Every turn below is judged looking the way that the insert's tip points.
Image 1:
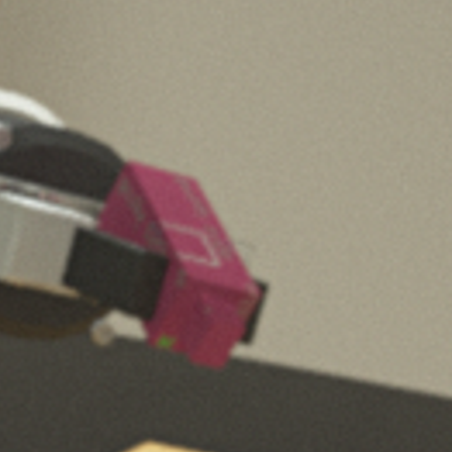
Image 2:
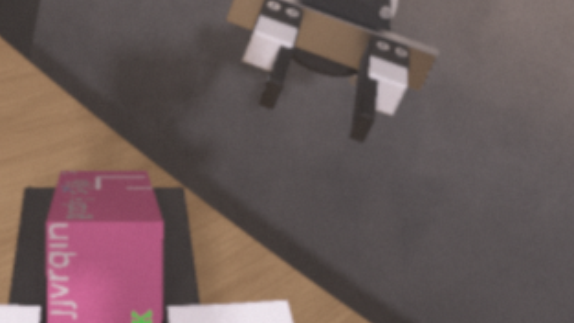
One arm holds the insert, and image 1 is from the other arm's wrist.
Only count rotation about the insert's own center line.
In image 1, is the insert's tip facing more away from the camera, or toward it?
toward
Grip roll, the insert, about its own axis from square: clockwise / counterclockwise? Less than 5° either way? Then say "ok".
ok
